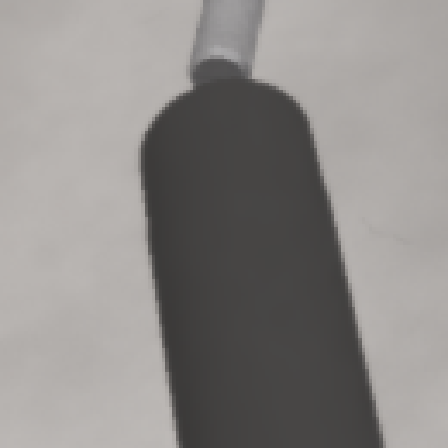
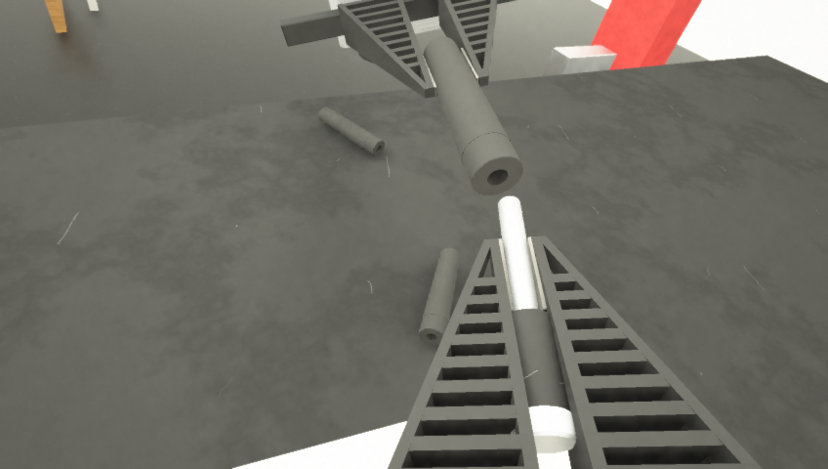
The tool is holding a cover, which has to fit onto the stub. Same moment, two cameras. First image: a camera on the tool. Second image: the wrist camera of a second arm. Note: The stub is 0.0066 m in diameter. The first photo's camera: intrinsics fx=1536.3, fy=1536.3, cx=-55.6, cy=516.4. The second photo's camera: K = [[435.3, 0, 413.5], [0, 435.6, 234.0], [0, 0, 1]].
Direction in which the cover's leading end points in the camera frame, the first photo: [0.01, -0.75, 0.66]
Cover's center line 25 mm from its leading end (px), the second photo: [475, 129]
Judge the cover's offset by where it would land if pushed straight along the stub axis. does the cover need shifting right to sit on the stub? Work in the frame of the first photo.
no
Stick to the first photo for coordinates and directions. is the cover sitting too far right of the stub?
yes
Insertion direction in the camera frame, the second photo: [-0.04, 0.74, -0.67]
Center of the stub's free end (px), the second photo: [508, 202]
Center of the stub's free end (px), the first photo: [218, 77]
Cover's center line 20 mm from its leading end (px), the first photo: [248, 280]
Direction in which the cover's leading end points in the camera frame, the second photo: [0.20, 0.77, -0.60]
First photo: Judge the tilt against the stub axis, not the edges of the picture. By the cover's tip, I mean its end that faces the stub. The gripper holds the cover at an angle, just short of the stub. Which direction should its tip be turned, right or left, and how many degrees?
Right, 13 degrees
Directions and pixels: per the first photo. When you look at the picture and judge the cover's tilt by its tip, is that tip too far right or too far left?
The tip is too far left.
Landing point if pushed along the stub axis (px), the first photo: [240, 77]
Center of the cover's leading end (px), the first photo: [225, 151]
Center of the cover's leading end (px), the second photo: [497, 177]
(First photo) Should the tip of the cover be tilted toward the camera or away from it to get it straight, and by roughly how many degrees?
Toward the camera, 7°
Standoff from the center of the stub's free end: 12 mm
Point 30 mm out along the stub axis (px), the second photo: [499, 143]
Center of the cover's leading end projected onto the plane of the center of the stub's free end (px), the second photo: [501, 202]
